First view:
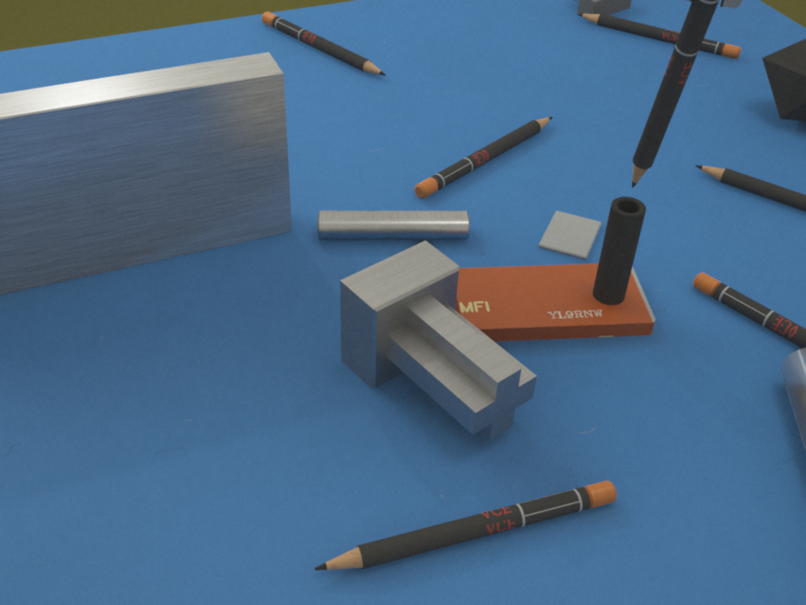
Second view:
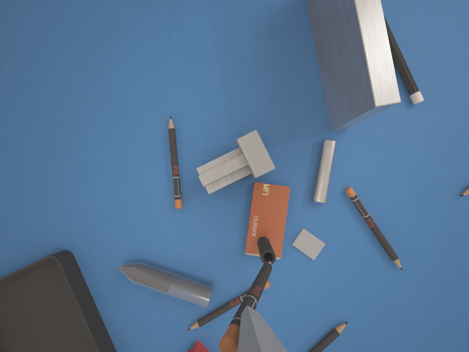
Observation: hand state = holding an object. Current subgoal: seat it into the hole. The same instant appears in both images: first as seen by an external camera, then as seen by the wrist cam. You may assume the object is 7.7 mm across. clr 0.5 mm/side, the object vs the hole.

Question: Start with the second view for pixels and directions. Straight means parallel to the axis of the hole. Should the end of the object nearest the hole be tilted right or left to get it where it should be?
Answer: left

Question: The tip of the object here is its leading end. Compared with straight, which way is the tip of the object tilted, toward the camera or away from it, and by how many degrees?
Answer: Away from the camera, 8°

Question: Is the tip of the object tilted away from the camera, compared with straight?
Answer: Yes
